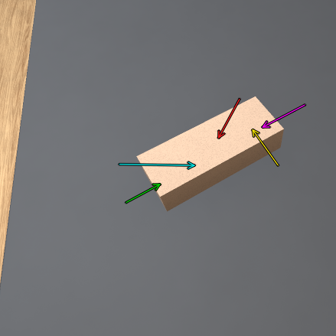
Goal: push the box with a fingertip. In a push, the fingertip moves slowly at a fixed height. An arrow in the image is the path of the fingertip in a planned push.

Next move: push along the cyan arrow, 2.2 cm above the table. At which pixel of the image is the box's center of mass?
(212, 151)

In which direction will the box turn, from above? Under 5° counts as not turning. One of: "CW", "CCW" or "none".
CCW
